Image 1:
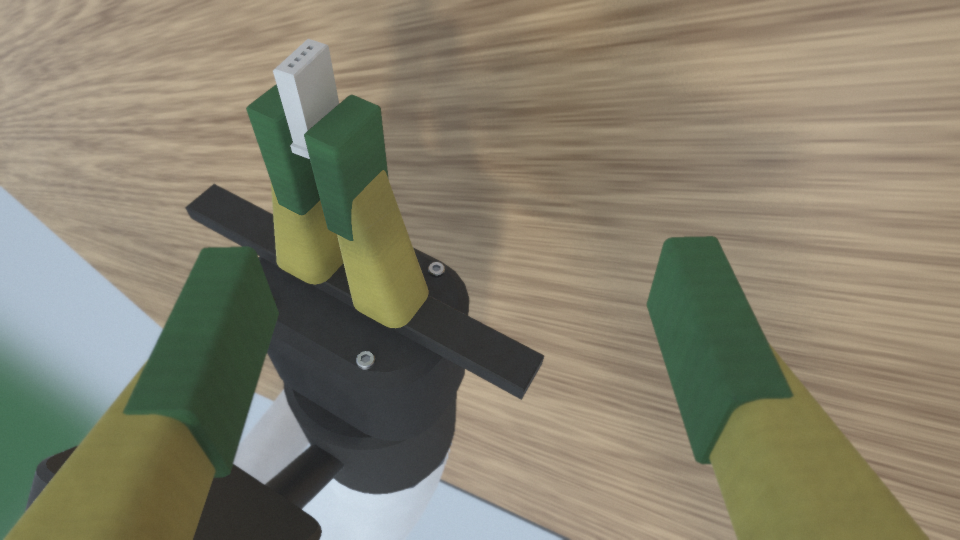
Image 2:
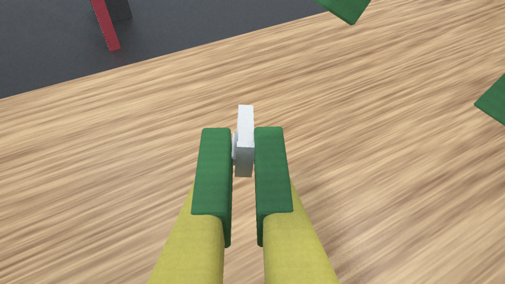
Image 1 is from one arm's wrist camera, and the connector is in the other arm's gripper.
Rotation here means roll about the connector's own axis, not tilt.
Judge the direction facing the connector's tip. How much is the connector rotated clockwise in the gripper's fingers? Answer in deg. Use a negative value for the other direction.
-6
